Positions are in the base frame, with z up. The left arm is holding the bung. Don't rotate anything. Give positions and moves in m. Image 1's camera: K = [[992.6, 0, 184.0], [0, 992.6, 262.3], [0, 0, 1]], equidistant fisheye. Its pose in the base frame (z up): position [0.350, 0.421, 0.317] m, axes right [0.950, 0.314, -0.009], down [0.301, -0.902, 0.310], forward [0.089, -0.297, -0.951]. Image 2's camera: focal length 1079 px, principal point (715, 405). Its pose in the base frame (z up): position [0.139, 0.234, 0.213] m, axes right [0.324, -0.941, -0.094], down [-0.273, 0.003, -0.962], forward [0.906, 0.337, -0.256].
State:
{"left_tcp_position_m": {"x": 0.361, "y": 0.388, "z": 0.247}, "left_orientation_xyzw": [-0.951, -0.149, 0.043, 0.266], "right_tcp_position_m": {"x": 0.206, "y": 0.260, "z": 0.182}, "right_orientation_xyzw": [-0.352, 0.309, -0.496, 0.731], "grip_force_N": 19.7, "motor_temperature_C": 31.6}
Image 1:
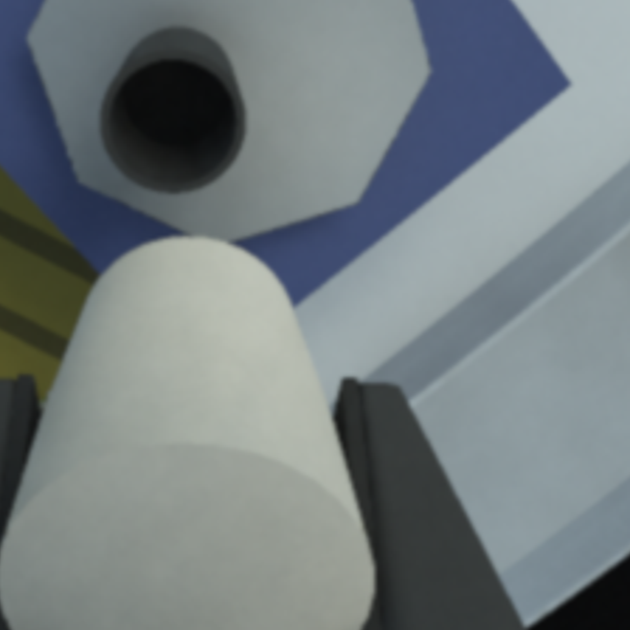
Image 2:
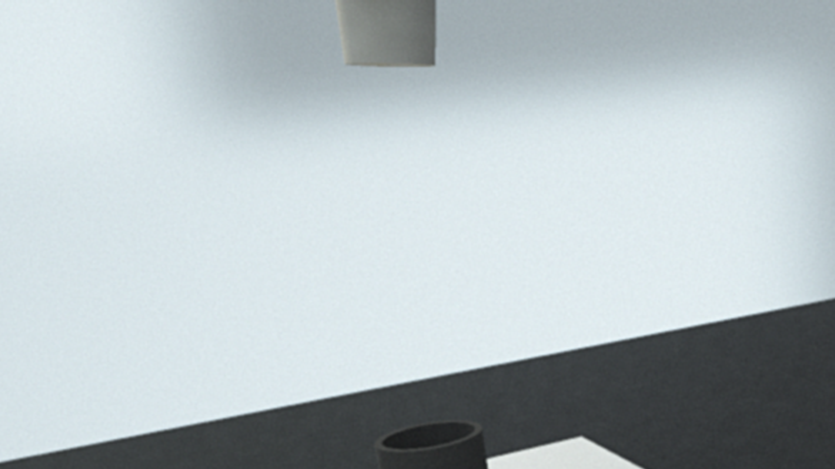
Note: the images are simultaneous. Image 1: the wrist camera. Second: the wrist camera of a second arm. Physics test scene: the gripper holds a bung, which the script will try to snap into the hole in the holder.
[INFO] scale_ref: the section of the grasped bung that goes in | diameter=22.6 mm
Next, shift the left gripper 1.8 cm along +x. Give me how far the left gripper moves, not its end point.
{"x": 0.018, "y": 0.000, "z": 0.000}
